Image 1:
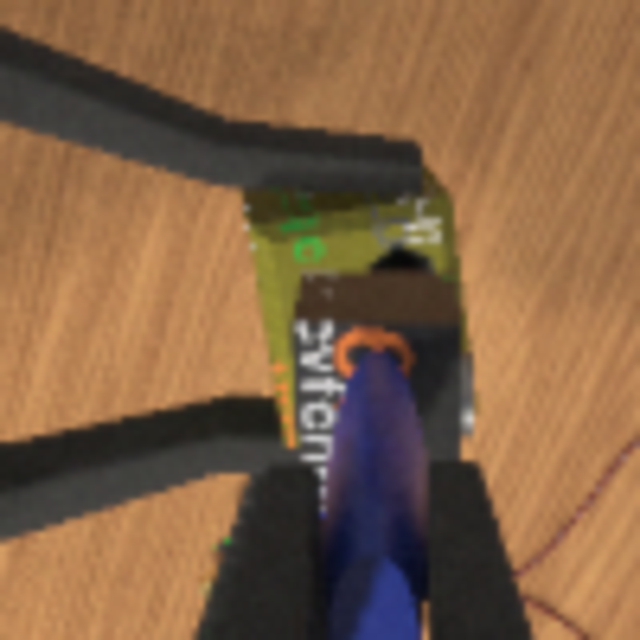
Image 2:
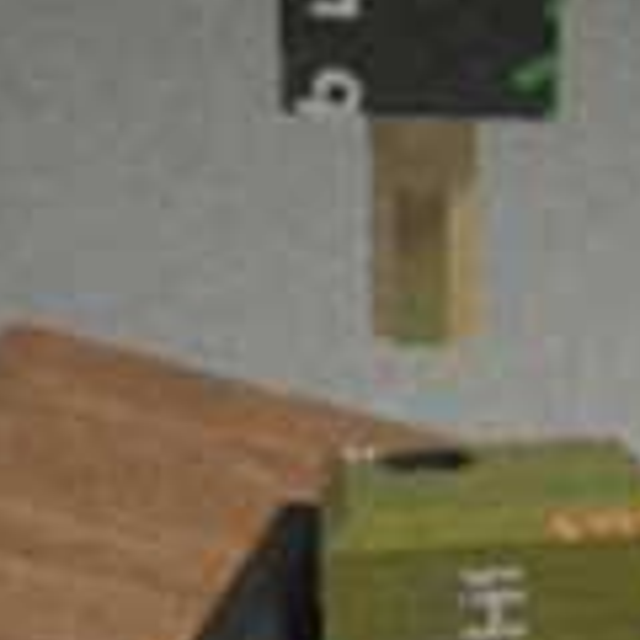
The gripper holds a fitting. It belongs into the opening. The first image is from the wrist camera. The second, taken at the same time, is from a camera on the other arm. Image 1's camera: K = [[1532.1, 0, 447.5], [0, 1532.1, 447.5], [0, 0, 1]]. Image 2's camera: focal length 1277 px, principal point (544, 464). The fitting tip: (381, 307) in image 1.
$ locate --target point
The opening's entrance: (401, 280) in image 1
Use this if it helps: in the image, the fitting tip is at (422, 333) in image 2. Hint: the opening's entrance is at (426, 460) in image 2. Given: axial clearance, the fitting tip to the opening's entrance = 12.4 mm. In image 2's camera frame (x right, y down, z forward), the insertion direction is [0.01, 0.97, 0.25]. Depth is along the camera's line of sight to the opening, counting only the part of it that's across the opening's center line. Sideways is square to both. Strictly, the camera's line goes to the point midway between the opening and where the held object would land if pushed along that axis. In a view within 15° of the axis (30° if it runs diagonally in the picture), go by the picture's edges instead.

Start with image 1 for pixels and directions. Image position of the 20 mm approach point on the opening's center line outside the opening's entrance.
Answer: (424, 320)
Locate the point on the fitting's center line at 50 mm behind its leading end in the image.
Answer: (377, 467)
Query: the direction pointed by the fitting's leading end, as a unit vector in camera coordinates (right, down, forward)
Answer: [-0.03, -0.39, 0.92]
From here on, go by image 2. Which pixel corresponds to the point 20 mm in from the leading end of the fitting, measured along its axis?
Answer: (423, 95)
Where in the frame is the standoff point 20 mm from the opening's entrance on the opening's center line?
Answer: (419, 241)
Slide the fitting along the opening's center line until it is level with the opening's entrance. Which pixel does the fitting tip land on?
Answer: (427, 472)
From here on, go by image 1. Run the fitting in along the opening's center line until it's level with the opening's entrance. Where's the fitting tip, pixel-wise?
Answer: (369, 283)
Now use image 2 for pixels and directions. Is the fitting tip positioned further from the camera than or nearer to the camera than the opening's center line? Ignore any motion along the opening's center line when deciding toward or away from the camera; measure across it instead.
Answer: nearer
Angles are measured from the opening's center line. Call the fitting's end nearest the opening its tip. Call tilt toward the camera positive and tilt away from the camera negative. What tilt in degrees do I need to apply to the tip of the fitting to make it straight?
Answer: +8°
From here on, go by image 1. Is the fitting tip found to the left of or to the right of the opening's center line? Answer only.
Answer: left
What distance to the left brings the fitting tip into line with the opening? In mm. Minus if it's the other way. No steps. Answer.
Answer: -4
